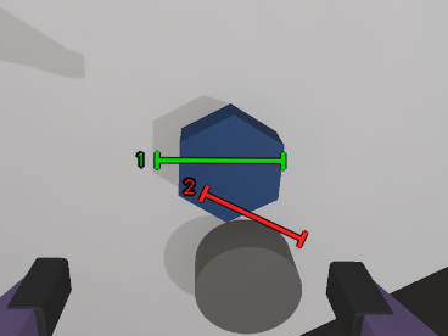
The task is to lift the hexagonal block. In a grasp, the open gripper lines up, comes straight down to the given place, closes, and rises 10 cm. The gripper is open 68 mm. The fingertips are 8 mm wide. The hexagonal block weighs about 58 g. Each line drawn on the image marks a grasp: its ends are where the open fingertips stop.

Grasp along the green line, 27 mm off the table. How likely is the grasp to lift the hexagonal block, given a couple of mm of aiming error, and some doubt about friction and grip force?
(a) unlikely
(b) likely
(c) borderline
a
